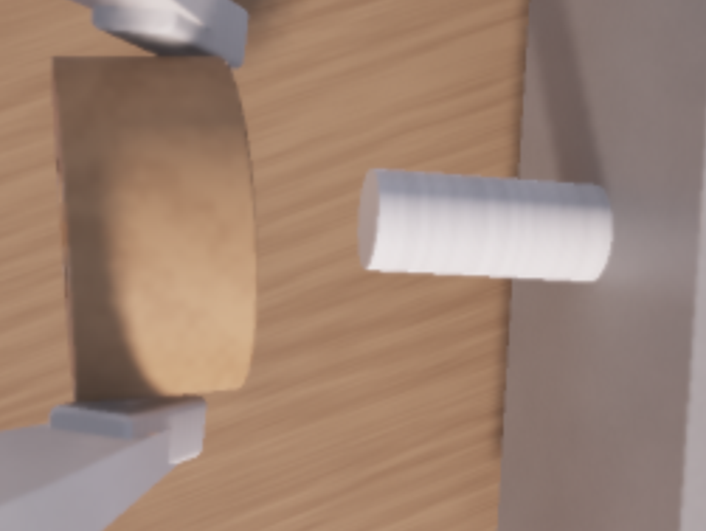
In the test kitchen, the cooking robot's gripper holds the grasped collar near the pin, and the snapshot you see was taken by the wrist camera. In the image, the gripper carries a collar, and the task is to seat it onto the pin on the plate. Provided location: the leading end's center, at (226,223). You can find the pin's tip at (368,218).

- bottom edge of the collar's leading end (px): (235,386)
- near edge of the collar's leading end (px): (257,224)
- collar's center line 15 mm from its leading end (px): (86,230)
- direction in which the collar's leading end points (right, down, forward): [0.94, -0.06, 0.32]
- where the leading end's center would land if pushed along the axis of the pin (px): (368,231)

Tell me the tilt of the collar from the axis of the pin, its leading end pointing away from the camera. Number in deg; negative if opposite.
+5

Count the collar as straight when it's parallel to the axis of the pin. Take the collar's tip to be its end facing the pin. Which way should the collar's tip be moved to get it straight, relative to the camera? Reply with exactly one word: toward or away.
toward

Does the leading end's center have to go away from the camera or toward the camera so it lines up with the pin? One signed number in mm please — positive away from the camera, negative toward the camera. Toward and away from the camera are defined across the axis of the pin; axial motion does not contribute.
0

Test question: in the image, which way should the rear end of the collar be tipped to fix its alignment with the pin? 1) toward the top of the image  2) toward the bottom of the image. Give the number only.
1

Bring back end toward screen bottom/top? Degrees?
Toward screen top, 6°
